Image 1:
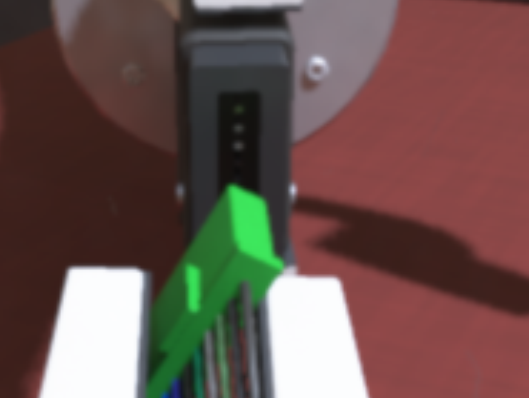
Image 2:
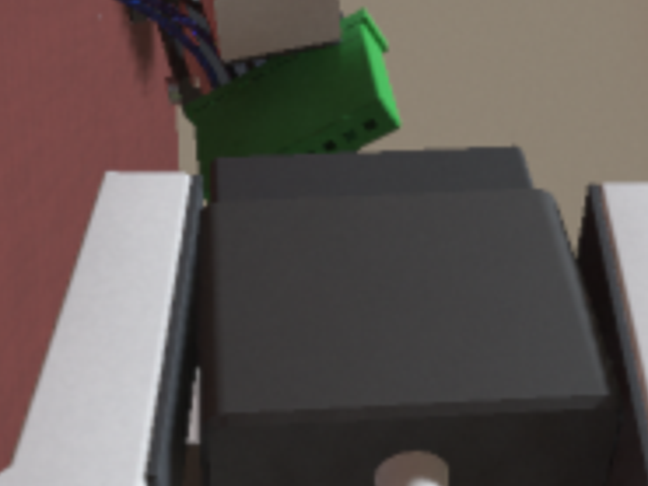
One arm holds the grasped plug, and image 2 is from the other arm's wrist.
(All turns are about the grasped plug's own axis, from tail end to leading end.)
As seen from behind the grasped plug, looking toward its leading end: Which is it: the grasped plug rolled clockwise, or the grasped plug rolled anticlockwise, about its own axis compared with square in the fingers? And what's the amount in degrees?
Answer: clockwise, 26 degrees
